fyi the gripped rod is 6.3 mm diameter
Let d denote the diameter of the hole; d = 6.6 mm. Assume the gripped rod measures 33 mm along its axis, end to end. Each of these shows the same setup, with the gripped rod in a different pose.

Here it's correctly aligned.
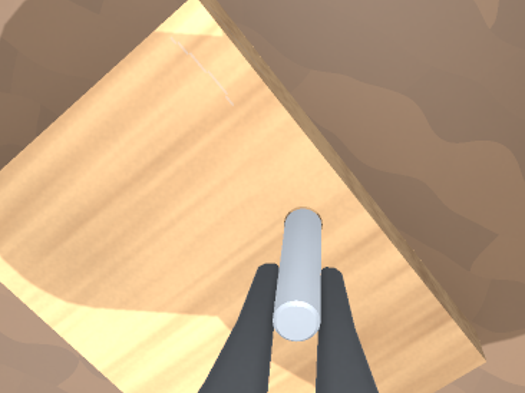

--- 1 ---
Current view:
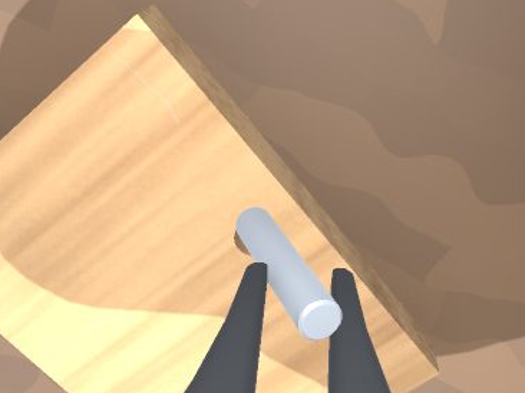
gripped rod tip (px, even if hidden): (252, 223)
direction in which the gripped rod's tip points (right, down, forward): [-0.34, -0.48, 0.81]

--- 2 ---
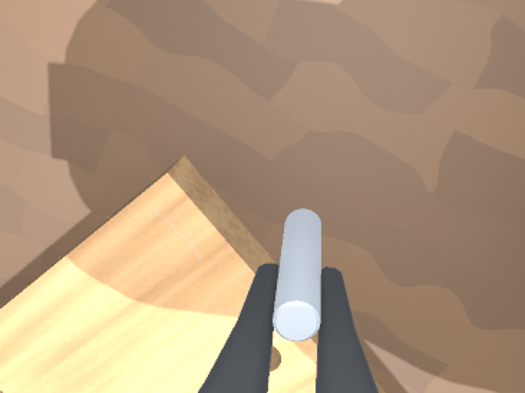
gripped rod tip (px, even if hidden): (303, 224)
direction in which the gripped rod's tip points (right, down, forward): [0.02, -0.48, 0.88]

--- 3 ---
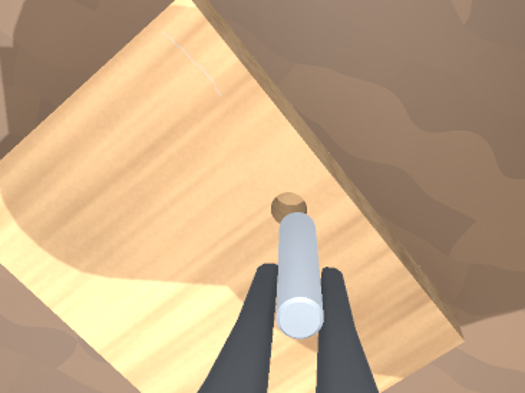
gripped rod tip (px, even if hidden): (297, 228)
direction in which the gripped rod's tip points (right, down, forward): [-0.02, -0.45, 0.89]

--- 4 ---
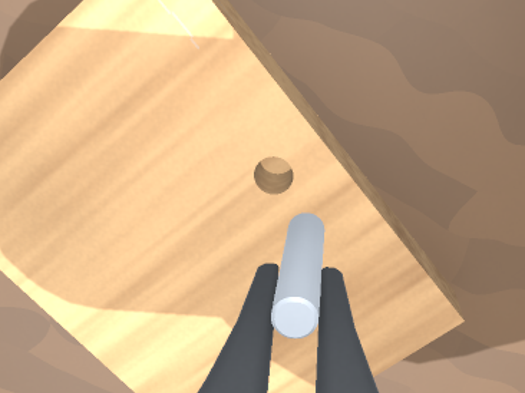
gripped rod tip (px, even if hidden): (306, 229)
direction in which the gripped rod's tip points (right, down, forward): [0.04, -0.45, 0.89]
